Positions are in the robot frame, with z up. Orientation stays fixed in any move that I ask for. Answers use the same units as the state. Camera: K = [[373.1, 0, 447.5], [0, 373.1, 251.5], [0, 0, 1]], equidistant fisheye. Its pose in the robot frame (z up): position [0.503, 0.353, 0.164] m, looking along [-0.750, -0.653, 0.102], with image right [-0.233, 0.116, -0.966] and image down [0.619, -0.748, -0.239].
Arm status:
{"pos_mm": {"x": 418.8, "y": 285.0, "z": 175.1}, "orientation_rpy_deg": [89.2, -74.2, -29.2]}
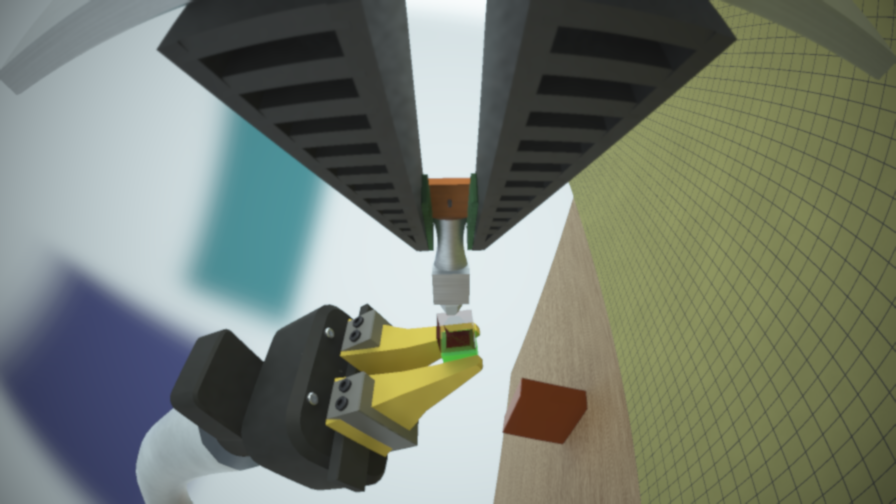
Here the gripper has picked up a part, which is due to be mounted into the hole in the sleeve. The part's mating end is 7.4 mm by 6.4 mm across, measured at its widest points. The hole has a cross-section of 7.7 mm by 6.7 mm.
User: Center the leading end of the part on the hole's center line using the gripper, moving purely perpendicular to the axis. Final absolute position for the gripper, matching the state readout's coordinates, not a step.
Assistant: {"x": 418.8, "y": 285.0, "z": 175.1}
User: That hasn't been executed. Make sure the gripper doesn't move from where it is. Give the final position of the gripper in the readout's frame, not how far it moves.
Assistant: {"x": 418.8, "y": 285.0, "z": 175.1}
